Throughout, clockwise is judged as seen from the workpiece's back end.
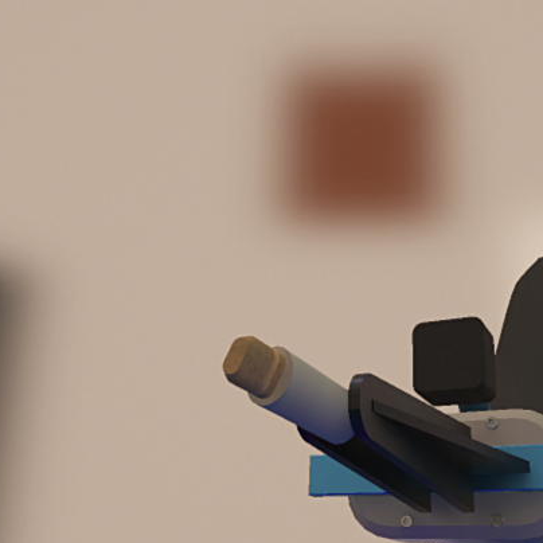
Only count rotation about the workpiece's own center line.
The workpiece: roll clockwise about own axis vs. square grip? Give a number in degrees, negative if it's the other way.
-24

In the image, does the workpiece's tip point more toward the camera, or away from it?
Toward
